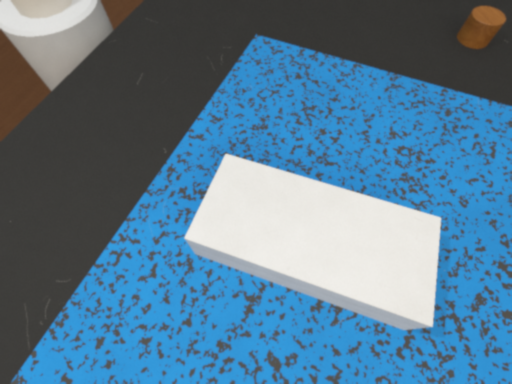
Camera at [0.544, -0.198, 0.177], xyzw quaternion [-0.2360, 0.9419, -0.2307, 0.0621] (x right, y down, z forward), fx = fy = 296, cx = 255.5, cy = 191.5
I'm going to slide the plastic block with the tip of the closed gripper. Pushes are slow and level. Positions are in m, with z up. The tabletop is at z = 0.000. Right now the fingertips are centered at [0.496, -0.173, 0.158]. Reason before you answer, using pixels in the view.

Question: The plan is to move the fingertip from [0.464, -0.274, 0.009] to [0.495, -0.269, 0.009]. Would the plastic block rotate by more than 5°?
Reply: Center of mass: [310, 237]
Path: [450, 286] to [394, 267]
Looking along the push, its line passes 0.001 m right of the center of mass.
That leaves almost no lever to turn it.
Answer: No
